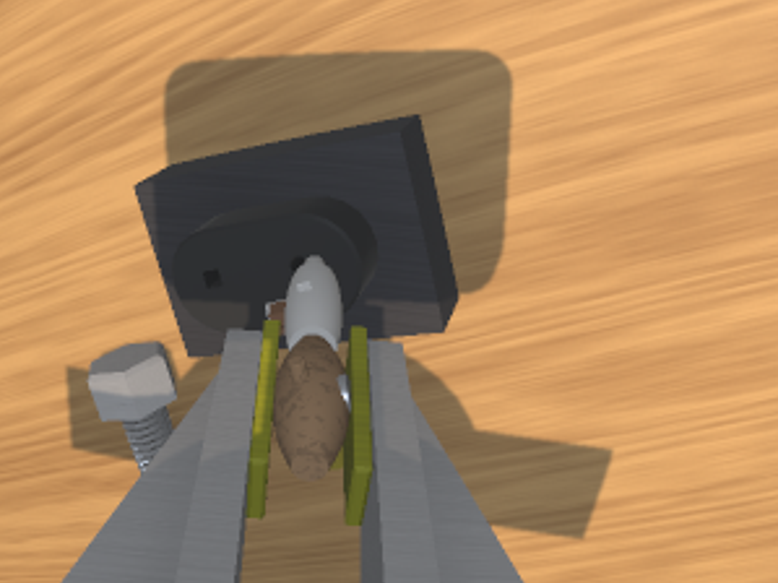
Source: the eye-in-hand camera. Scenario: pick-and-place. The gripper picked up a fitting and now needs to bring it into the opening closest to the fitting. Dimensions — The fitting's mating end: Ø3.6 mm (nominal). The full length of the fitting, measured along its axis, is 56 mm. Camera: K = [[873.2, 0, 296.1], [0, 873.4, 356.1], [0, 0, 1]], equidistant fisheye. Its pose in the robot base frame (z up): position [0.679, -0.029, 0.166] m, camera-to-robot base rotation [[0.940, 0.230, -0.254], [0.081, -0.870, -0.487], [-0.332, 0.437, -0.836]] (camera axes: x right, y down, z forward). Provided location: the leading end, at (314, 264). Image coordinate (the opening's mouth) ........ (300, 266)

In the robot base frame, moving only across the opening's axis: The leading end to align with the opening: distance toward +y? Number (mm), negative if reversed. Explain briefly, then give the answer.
Move to the right ≈ -3.2 mm, along [1.00, 0.09, 0.00]
Move toward the bottom of the picture ≈ 1.3 mm, along [0.09, -1.00, 0.00]
y: -3.2 × 0.09 + 1.3 × -1.0 = -1.6 mm
Final answer: -1.6

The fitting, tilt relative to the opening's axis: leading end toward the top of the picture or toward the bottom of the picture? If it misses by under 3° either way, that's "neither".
up

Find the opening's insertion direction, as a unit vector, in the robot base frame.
[0.00, 0.00, -1.00]

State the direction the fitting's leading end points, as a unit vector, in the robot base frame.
[-0.31, 0.05, -0.95]

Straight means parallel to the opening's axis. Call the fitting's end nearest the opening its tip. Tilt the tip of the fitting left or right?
Right

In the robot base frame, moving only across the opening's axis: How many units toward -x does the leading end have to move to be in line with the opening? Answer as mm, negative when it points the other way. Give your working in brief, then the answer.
Move to the right ≈ -3.2 mm, along [1.00, 0.09, 0.00]
Move toward the bottom of the picture ≈ 1.3 mm, along [0.09, -1.00, 0.00]
x: -3.2 × 1.0 + 1.3 × 0.09 = -3.1 mm
Final answer: 3.1

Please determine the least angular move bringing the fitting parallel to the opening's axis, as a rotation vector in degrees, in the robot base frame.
[-3, -18, 0]

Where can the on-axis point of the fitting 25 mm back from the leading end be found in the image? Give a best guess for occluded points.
(312, 337)

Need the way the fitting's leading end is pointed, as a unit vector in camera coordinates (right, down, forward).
[0.03, -0.53, 0.85]

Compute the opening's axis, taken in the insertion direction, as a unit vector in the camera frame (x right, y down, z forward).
[0.33, -0.44, 0.84]

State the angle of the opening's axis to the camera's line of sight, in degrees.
29

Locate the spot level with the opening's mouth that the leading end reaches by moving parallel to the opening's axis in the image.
(317, 261)
